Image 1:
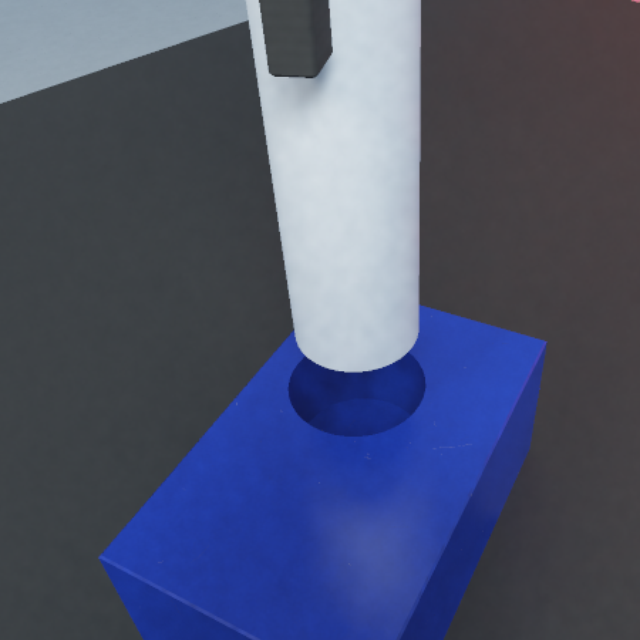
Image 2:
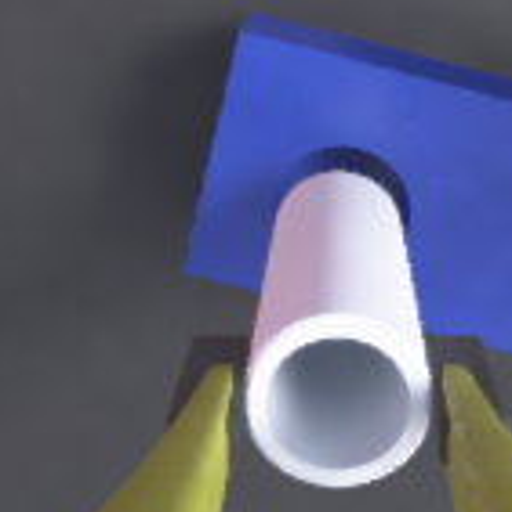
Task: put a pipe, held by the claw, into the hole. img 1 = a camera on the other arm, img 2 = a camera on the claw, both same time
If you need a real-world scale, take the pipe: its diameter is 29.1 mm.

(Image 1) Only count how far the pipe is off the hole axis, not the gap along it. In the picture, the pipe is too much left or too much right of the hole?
Too much right
